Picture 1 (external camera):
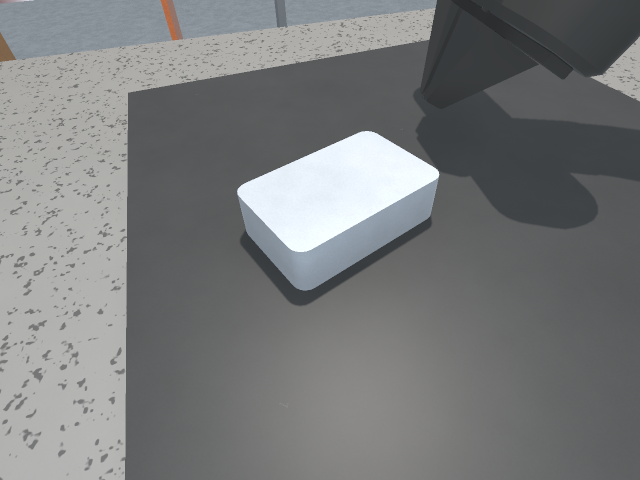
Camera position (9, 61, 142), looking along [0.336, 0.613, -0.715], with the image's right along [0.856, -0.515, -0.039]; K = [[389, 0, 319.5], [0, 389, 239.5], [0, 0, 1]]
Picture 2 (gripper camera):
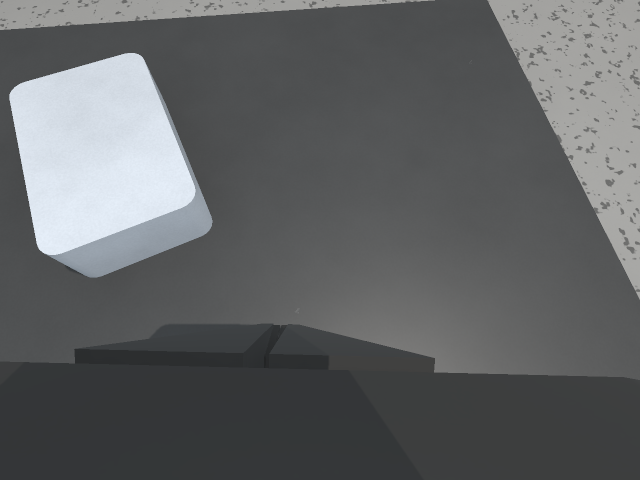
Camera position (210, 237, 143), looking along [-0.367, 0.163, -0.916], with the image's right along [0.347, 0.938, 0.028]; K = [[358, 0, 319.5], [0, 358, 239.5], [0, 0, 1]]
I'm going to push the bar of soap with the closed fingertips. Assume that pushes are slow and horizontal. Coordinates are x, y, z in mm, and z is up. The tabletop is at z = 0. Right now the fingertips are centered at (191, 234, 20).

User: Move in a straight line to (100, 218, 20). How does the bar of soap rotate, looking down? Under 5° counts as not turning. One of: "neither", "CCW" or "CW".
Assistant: CCW

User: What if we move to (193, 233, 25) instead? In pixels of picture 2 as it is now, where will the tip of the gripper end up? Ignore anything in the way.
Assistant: (279, 346)

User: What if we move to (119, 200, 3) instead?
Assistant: (158, 214)
